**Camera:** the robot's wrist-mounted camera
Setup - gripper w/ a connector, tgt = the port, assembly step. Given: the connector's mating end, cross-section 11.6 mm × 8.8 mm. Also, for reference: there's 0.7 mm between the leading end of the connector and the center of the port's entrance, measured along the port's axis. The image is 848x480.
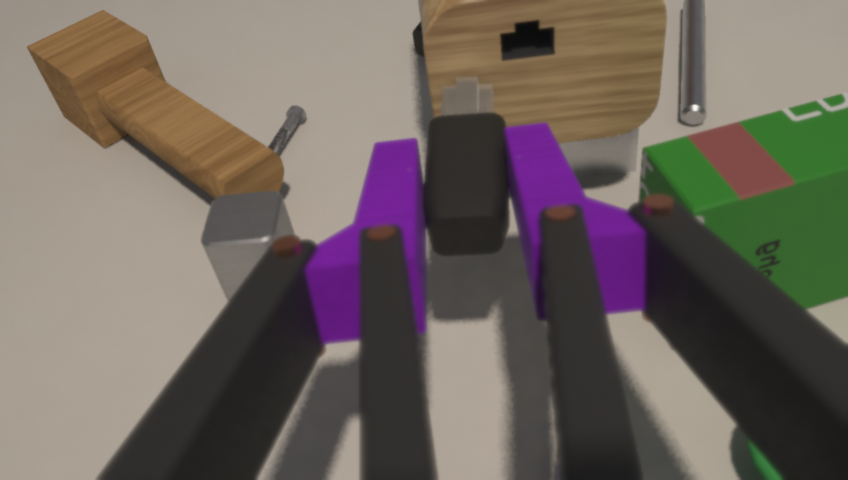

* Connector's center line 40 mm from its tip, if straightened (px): [483, 210]
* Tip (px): [468, 96]

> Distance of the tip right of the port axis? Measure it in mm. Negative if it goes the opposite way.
-15
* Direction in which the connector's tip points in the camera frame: [0.04, -0.71, 0.70]

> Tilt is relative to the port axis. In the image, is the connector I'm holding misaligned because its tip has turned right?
Yes

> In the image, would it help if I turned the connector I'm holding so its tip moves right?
No

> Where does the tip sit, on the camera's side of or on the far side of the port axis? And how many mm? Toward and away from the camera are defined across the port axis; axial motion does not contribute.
Far side, 10 mm

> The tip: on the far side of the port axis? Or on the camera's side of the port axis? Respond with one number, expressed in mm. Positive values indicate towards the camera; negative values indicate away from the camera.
-10
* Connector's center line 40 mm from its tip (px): [466, 213]
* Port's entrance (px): [527, 44]
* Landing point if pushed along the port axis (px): [468, 94]
